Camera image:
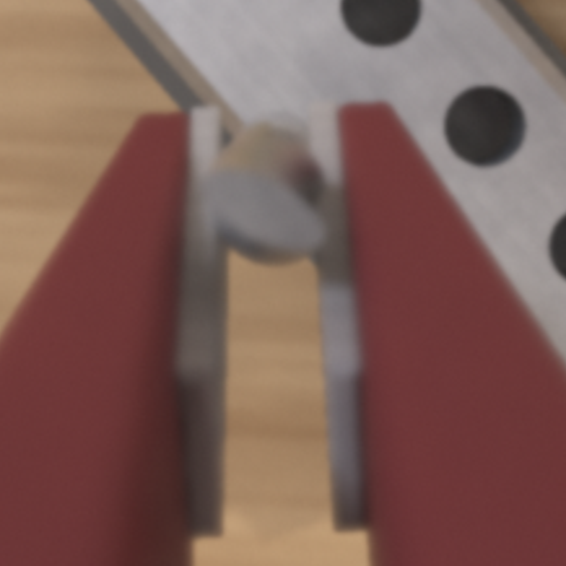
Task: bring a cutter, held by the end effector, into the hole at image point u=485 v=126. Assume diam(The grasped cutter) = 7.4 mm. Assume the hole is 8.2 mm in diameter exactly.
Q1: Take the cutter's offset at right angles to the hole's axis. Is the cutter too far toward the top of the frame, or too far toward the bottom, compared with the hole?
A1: Too far toward the bottom

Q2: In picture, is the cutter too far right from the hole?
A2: No
